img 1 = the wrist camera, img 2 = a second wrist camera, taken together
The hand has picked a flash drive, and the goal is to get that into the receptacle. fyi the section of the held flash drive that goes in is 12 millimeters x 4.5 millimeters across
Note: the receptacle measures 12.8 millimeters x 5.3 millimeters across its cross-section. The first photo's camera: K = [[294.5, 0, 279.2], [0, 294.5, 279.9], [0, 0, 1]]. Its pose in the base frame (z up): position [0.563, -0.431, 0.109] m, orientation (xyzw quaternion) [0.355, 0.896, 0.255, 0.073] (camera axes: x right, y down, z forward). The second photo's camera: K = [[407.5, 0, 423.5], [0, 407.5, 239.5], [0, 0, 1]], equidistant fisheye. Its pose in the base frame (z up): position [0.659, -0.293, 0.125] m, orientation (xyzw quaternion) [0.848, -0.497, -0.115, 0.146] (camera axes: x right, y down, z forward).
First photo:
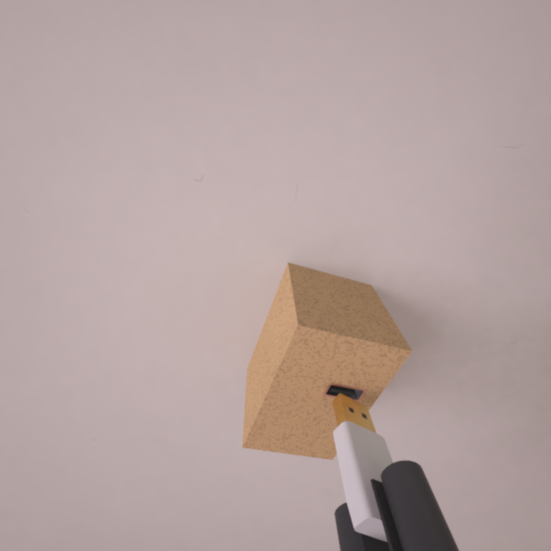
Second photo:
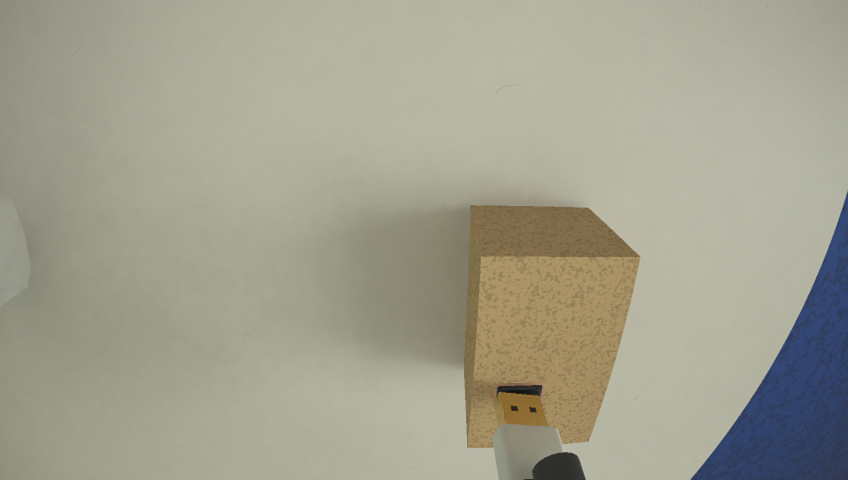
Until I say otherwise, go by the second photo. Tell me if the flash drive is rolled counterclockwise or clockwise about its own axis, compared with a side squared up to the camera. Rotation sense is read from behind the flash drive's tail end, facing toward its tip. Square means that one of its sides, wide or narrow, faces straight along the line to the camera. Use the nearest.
Clockwise
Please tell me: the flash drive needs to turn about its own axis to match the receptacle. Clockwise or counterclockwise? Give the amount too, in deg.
Counterclockwise, 14°
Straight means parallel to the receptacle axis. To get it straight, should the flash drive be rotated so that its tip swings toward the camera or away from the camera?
Away from the camera
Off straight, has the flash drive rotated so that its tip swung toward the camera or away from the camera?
Toward the camera
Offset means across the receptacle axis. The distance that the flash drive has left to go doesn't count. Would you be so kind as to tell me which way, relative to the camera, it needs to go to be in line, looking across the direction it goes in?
Away from the camera
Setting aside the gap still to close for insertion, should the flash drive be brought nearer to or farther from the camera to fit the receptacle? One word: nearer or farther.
farther
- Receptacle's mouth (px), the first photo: (344, 392)
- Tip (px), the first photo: (349, 403)
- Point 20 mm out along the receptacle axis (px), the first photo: (361, 449)
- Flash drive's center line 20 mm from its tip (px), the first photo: (365, 460)
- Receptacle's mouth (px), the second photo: (519, 392)
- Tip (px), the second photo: (516, 399)
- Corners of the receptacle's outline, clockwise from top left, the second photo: (497, 386), (543, 384), (540, 398), (495, 399)
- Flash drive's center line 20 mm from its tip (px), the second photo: (531, 459)
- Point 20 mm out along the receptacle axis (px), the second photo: (530, 446)
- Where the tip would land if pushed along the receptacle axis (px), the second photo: (514, 390)
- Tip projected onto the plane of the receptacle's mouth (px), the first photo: (347, 394)
